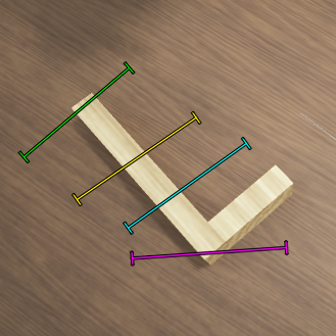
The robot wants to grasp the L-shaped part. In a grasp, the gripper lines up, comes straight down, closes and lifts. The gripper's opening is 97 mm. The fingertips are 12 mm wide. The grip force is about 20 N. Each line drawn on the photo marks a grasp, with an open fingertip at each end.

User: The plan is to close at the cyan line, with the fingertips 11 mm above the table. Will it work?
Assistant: Yes.
